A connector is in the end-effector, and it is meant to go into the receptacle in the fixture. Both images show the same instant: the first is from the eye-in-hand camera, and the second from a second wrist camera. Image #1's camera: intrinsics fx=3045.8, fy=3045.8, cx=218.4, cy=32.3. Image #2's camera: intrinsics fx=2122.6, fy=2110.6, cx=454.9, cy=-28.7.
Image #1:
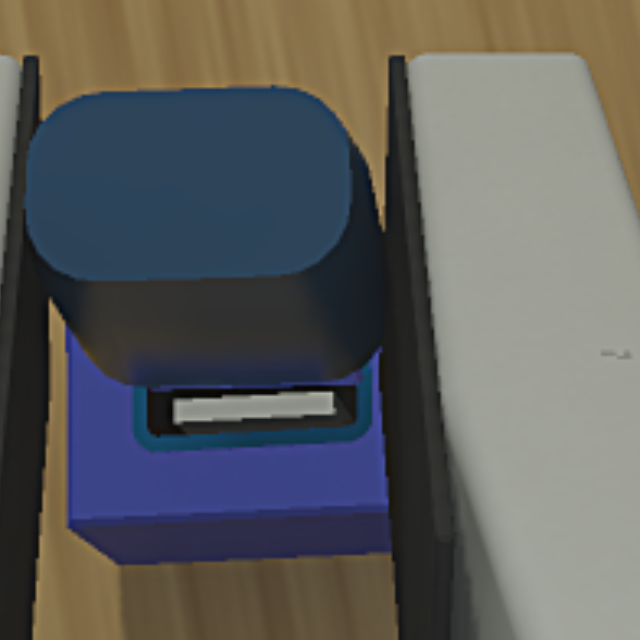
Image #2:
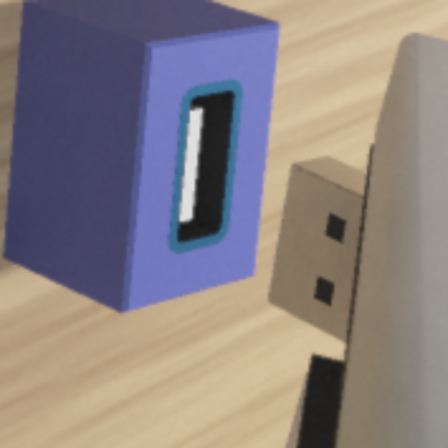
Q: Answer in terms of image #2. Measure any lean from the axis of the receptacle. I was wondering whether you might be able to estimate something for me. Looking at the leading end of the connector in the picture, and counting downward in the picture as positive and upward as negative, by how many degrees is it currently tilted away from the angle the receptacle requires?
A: -3°
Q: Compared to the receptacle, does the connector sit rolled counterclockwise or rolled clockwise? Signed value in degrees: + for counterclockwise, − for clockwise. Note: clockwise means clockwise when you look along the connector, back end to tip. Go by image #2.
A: -1
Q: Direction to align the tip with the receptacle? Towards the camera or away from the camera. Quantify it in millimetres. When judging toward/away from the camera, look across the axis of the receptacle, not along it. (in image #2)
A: towards, 1 mm
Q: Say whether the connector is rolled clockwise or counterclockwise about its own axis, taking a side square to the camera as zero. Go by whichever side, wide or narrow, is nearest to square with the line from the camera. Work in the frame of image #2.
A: counterclockwise
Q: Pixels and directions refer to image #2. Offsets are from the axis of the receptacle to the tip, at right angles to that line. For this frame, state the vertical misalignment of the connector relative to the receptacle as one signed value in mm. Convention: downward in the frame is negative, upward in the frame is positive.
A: -2 mm
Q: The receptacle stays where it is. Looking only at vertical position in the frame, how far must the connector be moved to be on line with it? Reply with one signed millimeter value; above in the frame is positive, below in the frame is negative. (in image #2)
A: +2 mm
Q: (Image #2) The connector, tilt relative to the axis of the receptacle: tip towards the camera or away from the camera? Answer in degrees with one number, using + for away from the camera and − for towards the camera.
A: -2
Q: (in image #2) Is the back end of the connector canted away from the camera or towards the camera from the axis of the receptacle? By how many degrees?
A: away, 2°
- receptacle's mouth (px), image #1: (251, 389)
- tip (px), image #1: (255, 348)
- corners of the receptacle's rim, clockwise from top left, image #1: (146, 353), (355, 340), (358, 426), (147, 437)
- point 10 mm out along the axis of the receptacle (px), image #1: (221, 352)
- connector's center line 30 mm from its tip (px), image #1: (193, 198)
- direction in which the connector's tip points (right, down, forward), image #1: [0.11, 0.33, 0.94]
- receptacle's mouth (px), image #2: (205, 166)
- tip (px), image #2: (296, 228)
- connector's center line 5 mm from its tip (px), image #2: (342, 251)
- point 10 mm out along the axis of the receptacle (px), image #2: (293, 200)
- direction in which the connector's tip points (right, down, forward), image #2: [-0.76, -0.29, 0.58]
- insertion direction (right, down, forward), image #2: [-0.77, -0.22, 0.60]
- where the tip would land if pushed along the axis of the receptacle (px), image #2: (202, 190)
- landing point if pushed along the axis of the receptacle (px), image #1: (286, 388)
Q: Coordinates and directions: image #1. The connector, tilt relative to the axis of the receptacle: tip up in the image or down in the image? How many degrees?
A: down, 1°
